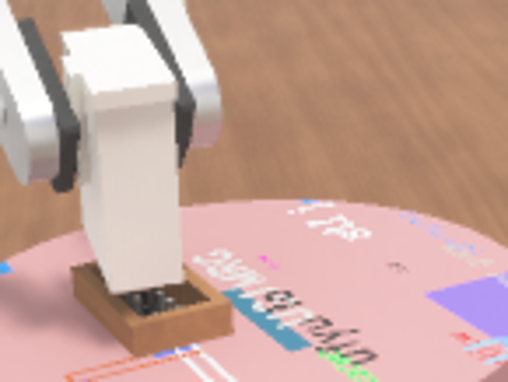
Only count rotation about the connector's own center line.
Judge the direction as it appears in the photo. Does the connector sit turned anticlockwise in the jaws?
No

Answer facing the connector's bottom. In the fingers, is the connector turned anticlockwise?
Yes
